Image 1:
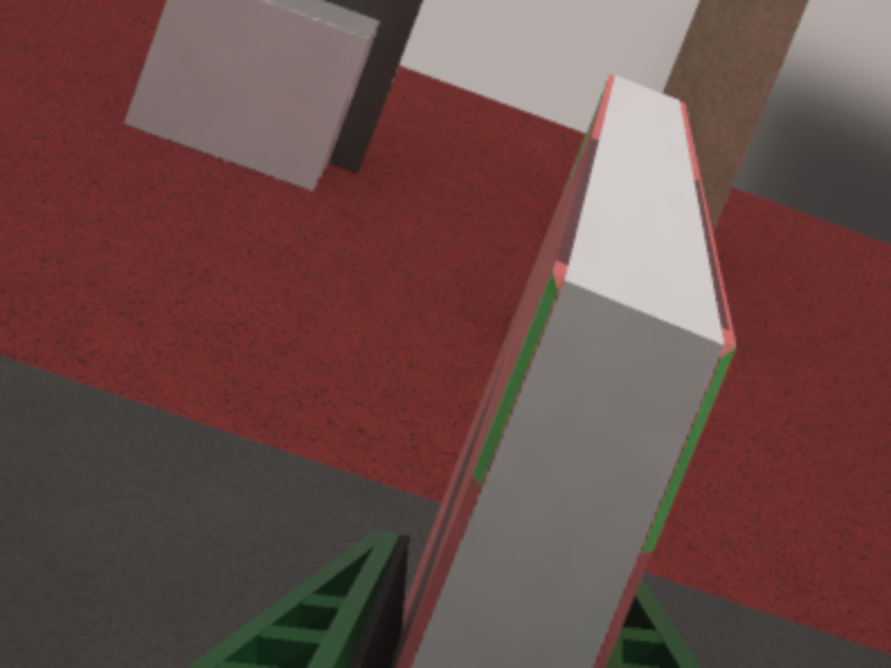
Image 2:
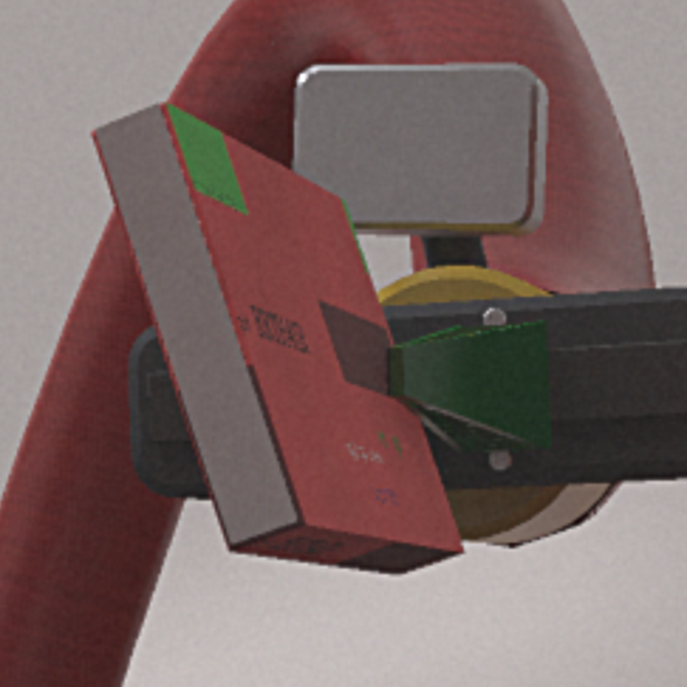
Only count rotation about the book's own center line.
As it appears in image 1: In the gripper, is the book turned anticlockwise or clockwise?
Clockwise
